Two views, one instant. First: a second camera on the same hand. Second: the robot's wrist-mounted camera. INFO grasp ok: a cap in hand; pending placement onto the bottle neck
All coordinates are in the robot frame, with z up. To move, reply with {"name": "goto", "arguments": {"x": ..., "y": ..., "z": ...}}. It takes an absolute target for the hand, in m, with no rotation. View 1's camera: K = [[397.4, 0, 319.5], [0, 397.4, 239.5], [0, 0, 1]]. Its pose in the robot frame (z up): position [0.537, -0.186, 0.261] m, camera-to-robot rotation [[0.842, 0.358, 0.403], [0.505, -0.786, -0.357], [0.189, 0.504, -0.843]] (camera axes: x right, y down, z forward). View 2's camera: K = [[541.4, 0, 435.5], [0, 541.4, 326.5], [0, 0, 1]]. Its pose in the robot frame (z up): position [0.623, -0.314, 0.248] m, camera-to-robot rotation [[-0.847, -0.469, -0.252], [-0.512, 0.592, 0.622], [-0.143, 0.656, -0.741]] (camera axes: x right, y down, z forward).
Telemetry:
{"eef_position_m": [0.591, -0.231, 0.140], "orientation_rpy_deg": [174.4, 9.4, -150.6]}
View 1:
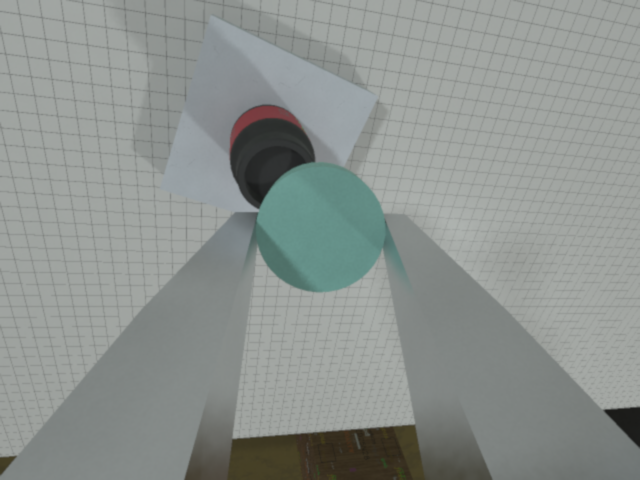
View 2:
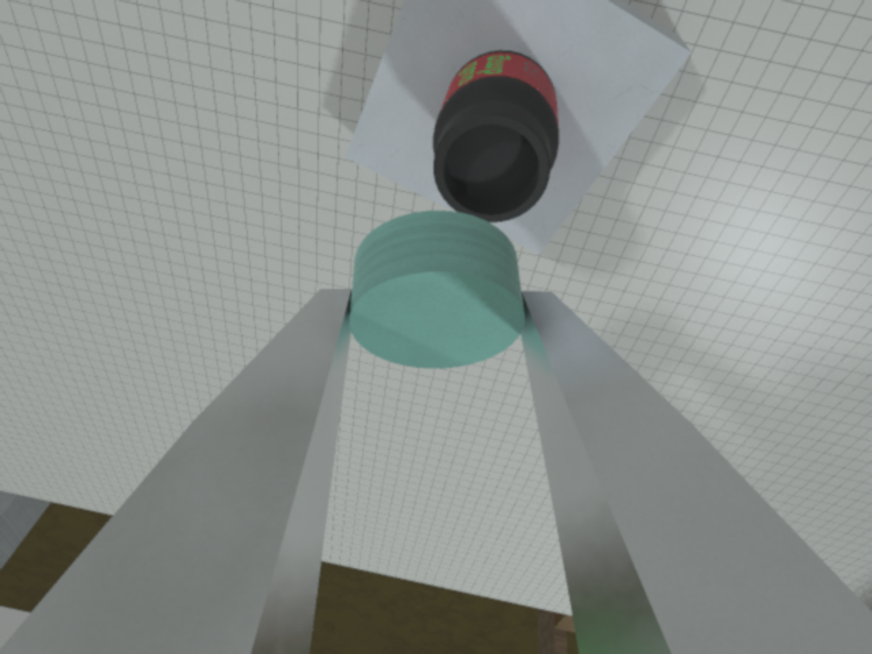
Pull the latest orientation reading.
[174.4, 9.4, -150.6]
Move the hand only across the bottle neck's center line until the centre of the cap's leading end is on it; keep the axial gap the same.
{"name": "goto", "arguments": {"x": 0.583, "y": -0.239, "z": 0.140}}
